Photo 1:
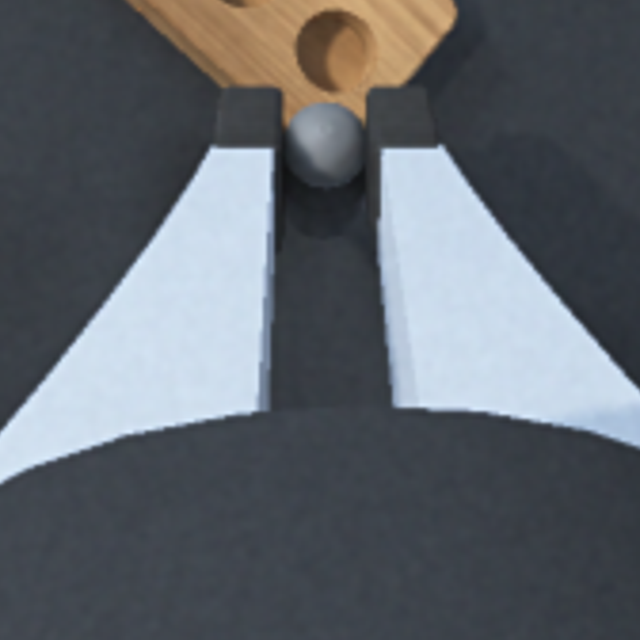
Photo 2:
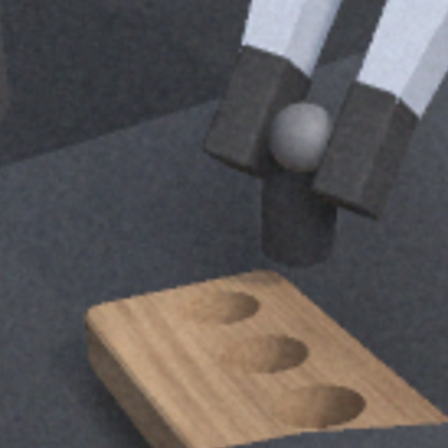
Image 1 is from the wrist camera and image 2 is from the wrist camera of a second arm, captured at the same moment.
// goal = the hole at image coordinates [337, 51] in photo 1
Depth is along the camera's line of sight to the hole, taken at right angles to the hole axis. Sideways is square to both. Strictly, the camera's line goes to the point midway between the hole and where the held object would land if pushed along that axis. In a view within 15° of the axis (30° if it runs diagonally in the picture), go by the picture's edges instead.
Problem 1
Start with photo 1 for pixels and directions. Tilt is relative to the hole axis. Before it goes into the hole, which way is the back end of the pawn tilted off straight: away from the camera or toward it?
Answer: The back end is tilted 5.7° toward the camera.
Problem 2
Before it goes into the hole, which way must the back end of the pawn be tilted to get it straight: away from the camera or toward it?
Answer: The back end must be tilted 5.7° away from the camera.
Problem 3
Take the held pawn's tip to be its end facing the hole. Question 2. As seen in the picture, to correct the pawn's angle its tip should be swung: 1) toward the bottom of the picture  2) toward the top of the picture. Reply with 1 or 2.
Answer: 2
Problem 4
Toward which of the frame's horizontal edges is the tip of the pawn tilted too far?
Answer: Toward the bottom edge
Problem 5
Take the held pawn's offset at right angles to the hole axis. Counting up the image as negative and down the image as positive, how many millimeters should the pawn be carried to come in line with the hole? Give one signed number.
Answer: -19.7 mm
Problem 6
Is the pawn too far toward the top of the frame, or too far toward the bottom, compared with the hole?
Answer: Too far toward the bottom
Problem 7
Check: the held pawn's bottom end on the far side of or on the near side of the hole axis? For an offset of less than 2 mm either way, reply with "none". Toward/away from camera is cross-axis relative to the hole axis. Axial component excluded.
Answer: Near side
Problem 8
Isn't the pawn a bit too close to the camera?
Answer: Yes
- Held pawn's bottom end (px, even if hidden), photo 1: (323, 199)
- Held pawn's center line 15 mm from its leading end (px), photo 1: (324, 167)
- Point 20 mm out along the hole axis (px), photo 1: (374, 24)
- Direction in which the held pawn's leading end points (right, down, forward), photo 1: [0.00, 0.42, 0.91]
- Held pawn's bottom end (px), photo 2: (297, 245)
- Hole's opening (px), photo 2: (218, 307)
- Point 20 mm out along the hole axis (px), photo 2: (208, 195)
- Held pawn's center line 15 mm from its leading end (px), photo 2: (300, 179)
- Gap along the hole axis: 0.21 cm
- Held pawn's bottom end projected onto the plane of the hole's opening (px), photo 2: (297, 256)
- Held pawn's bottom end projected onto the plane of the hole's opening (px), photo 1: (319, 200)
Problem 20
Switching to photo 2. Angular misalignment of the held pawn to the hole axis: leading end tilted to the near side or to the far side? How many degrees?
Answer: Far side, 18.8 degrees
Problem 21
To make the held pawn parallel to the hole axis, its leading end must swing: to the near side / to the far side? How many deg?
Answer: Near side, 18.8 degrees
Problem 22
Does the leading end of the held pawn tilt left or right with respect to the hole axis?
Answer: Left
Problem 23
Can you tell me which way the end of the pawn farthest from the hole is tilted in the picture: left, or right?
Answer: Right
